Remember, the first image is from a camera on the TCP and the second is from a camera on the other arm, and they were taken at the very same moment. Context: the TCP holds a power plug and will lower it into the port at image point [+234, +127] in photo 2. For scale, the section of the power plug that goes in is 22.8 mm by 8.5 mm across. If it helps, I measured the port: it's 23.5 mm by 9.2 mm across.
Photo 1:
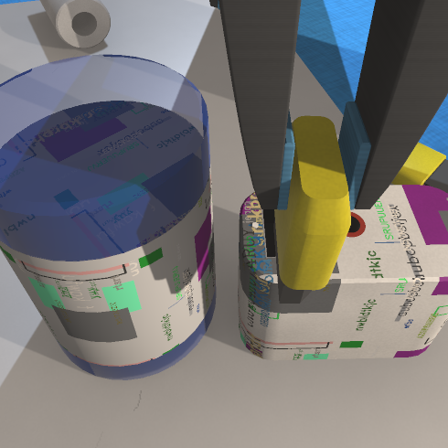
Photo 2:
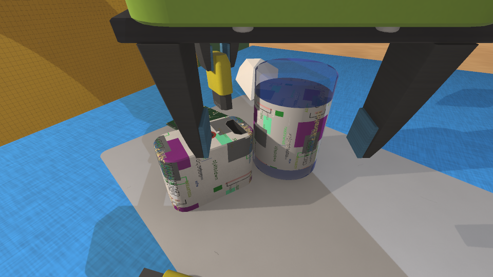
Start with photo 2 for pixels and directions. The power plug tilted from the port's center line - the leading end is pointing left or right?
right

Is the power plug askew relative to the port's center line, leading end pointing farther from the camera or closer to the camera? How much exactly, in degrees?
3° closer

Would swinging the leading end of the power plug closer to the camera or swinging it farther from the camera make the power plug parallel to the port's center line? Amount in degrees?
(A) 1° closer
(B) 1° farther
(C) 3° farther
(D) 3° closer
C

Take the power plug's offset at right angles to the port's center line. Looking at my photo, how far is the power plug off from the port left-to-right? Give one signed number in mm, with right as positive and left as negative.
-9.7 mm

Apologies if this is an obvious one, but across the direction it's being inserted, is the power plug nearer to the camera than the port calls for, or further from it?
further

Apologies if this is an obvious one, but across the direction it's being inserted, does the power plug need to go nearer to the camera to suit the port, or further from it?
nearer

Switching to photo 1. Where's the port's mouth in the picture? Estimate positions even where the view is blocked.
[278, 225]

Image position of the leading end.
[292, 263]

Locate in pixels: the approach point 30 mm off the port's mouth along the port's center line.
[287, 155]

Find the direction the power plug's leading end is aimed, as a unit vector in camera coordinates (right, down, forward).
[-0.02, 0.67, 0.74]

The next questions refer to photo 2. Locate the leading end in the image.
[222, 105]

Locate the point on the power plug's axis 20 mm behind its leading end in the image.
[219, 82]

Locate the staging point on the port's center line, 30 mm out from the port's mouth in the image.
[233, 92]

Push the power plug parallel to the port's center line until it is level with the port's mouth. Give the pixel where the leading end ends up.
[222, 116]

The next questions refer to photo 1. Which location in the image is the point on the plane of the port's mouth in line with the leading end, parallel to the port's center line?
[288, 284]

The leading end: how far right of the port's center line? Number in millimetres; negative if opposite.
5.3

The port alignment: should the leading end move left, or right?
left
